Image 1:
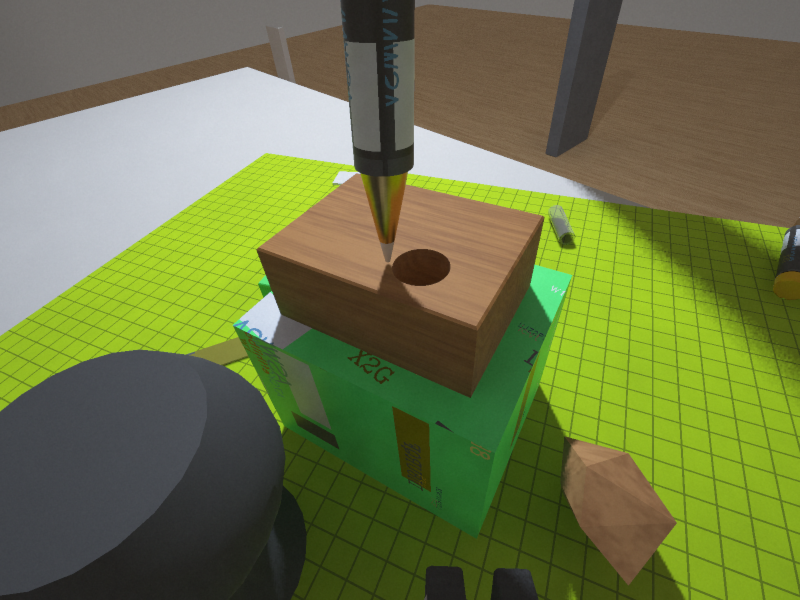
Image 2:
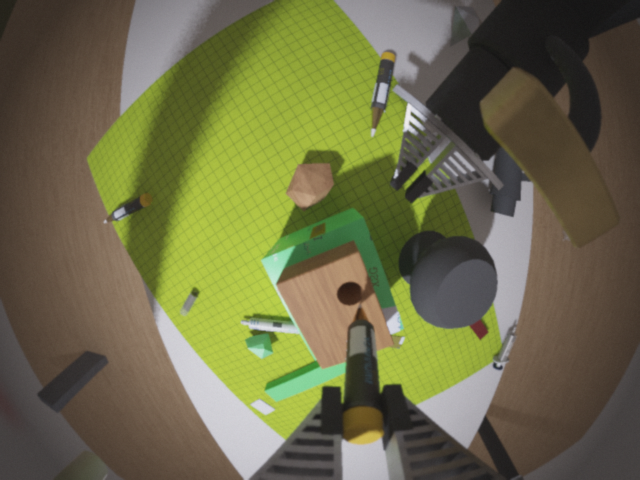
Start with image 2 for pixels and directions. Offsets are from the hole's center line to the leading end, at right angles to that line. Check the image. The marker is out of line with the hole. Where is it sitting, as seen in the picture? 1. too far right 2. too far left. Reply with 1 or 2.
1

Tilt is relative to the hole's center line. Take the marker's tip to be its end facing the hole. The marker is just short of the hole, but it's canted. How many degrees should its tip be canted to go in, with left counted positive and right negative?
+6°

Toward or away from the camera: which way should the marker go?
Toward the camera

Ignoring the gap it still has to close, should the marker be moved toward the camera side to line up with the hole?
Yes
